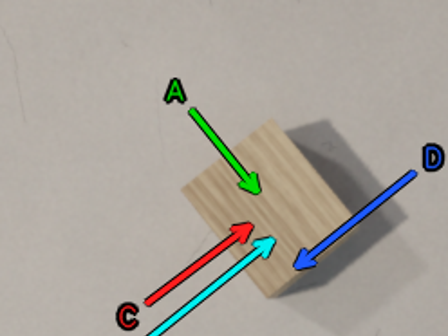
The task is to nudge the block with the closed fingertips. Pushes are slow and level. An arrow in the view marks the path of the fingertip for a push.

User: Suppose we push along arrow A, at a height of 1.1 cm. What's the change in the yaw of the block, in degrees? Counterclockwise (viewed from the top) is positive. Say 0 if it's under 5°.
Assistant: 0
